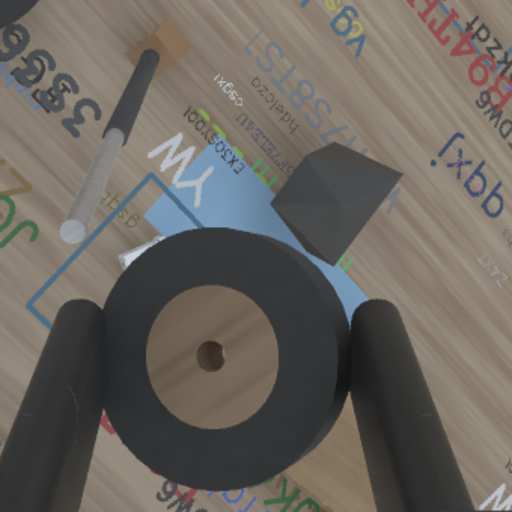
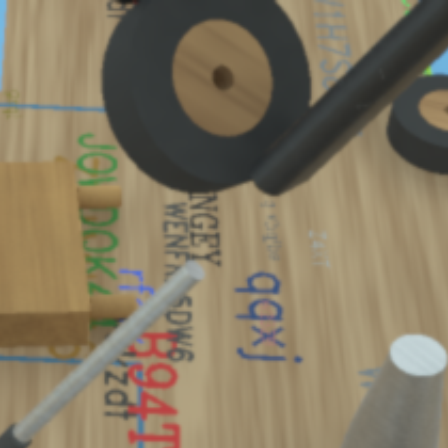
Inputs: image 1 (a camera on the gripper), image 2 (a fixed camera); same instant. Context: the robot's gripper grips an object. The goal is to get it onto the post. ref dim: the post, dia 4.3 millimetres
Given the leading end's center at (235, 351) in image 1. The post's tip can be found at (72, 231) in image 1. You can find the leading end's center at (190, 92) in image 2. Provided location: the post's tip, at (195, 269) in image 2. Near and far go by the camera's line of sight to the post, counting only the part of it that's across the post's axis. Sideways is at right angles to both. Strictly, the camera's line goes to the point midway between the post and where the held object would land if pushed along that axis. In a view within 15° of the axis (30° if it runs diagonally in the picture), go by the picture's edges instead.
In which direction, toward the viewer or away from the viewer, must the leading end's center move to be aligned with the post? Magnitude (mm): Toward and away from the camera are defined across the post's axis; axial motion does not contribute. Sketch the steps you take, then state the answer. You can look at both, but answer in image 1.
Image 1: leading end at (235, 351), post at (72, 231)
Image 2: leading end at (190, 92), post at (195, 269)
Let g be the gap along the axis, d the offset away from image 1's camera, and s the offset to the right in image 1
s ≈ 29.5 mm
In image 1 it looks 7.2 mm out along the axis: 0.38 g + 0.9 d - 0.22 s = 7.2
In image 2 it looks 21.4 mm out along the axis: 0.81 g + 0.55 d + 0.2 s = 21.4
Solving: g = 12.3 mm, d = 10.0 mm
Answer: Toward, 10.0 mm
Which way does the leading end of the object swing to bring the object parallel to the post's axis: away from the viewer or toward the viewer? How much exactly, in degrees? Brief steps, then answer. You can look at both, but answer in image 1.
Leading end at (235, 351)
10 mm back along its center line: (214, 355)
If it were straight, that would be at (236, 384)
The difference has a component of 19.8 px toward the viewer
At about 6.14 px/mm, that's 19.8 / 6.14 = 3.2 mm
Its tail end leans asin(3.2 / 10) = 19° that way, so its leading end points away from the viewer
Answer: Toward, 19 degrees
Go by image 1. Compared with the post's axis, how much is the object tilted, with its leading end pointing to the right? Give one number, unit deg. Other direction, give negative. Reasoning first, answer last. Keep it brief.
Leading end at (235, 351)
10 mm back along its center line: (214, 355)
If it were straight, that would be at (236, 384)
The difference has a component of 26.2 px to the left
At about 6.77 px/mm, that's 26.2 / 6.77 = 3.9 mm
Its tail end leans asin(3.9 / 10) = 23° that way, so its leading end points to the right
Answer: +23
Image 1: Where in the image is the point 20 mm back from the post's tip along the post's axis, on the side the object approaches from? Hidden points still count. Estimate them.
(50, 280)
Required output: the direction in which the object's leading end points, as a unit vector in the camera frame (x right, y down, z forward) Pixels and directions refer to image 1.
[0.32, 0.15, 0.94]
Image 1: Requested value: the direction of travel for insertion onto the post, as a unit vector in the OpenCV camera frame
[0.00, -0.27, 0.96]
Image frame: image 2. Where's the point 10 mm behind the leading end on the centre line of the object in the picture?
(218, 80)
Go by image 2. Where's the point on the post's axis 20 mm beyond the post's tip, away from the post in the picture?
(263, 204)
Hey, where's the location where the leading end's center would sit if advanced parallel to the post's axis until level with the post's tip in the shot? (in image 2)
(151, 134)
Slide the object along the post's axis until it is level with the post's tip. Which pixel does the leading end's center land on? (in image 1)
(235, 317)
